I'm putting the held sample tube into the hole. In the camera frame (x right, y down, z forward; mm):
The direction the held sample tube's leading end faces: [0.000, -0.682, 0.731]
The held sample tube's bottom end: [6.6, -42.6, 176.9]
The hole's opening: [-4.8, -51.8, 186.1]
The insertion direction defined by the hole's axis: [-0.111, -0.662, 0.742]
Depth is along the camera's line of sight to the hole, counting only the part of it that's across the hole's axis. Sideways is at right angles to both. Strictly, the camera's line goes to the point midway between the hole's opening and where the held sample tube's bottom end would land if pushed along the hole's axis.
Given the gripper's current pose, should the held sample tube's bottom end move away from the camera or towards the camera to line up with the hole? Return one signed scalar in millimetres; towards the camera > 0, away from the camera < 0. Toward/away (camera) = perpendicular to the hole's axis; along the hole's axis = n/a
3
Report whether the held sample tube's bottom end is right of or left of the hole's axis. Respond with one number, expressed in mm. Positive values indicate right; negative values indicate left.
10
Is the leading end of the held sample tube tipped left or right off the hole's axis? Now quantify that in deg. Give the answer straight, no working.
right, 6°
